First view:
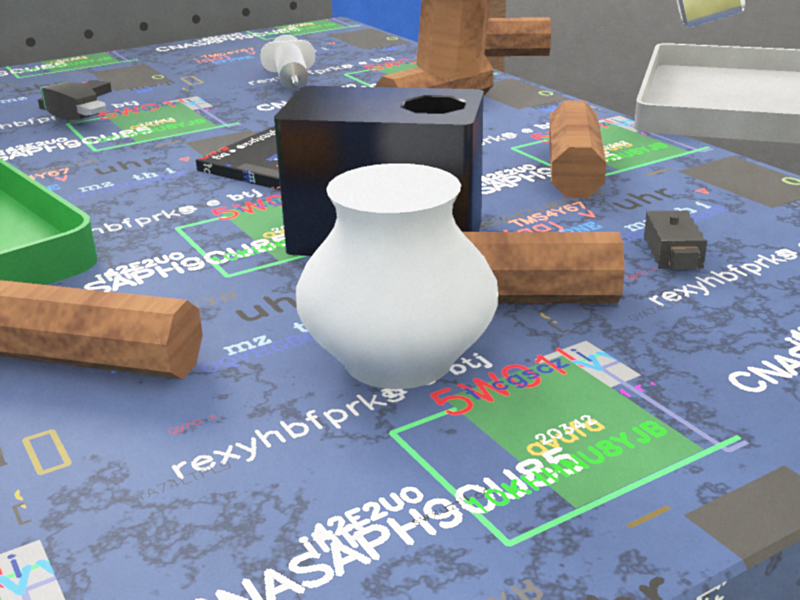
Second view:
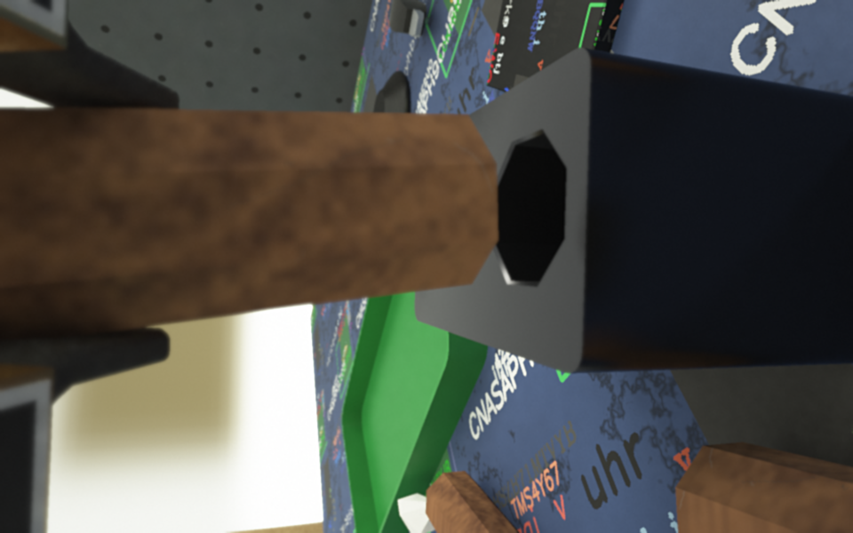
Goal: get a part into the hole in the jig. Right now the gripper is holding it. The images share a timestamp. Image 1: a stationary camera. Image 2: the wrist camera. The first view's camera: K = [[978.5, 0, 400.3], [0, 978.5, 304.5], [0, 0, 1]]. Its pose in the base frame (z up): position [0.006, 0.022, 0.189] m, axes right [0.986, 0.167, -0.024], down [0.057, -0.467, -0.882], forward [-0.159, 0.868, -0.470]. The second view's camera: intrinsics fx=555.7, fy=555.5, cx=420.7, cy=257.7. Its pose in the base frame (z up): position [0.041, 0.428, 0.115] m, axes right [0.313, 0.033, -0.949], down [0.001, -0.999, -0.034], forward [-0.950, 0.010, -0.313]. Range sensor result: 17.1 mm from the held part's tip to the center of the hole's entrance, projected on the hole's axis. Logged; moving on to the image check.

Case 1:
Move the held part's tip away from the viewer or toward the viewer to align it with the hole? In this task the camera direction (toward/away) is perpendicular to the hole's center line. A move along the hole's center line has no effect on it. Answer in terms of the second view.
Away
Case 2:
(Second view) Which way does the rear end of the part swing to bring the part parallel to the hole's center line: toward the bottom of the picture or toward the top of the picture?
Up
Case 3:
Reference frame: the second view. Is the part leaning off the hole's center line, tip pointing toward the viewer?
No
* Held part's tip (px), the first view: (449, 65)
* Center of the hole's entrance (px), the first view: (433, 104)
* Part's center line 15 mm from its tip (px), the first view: (453, 31)
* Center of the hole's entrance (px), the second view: (523, 210)
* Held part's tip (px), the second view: (453, 200)
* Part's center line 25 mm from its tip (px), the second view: (305, 208)
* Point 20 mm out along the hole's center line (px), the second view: (423, 203)
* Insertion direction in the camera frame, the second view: [0.95, 0.03, 0.31]
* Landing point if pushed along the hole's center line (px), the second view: (543, 206)
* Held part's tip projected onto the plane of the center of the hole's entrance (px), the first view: (449, 104)
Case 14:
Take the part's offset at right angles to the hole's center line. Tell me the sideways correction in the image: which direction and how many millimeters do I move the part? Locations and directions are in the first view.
Left, 6.9 mm
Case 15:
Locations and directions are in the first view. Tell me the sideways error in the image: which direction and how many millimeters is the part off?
Right, 6.9 mm
